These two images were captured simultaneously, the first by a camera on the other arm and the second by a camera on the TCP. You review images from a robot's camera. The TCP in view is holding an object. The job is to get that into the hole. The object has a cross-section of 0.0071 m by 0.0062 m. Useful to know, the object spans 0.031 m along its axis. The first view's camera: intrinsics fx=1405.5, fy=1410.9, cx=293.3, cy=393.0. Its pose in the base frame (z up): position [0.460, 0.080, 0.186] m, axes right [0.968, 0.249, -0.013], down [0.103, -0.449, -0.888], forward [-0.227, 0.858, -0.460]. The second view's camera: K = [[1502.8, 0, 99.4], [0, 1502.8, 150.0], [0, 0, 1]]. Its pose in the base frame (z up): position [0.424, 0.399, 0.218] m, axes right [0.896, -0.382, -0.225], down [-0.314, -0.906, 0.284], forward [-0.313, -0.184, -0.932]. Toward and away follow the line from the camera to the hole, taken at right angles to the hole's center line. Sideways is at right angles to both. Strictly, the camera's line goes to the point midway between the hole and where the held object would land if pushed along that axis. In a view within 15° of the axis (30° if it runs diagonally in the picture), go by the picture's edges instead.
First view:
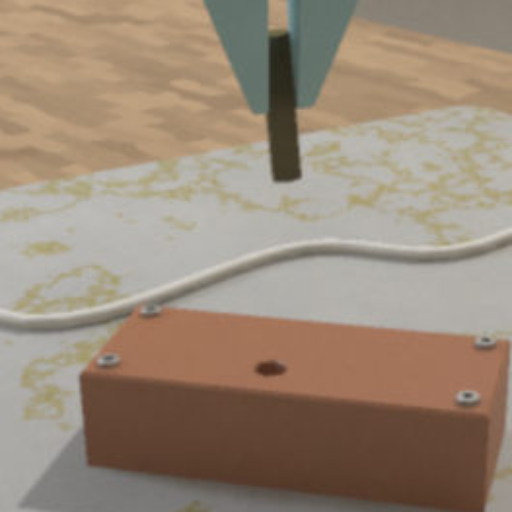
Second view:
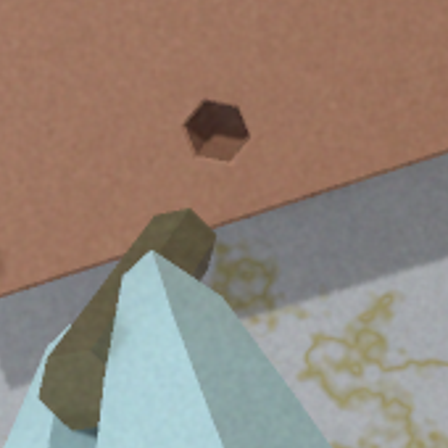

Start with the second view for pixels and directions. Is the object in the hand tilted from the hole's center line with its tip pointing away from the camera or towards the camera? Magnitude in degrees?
Towards, 3°
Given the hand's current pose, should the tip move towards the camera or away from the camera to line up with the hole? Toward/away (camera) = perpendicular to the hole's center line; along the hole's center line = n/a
Away
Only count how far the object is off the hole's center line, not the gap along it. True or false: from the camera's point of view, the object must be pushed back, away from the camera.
True
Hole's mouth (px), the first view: (270, 368)
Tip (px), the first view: (286, 178)
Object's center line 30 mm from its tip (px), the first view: (274, 38)
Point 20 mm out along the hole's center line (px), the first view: (268, 288)
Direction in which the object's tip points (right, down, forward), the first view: [0.08, 0.89, 0.44]
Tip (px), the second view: (181, 242)
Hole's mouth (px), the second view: (217, 132)
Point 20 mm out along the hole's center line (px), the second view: (189, 181)
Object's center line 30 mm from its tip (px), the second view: (85, 384)
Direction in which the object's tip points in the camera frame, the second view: [0.29, -0.30, 0.91]
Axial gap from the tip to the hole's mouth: 45.8 mm
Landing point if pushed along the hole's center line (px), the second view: (246, 114)
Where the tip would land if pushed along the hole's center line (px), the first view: (289, 368)
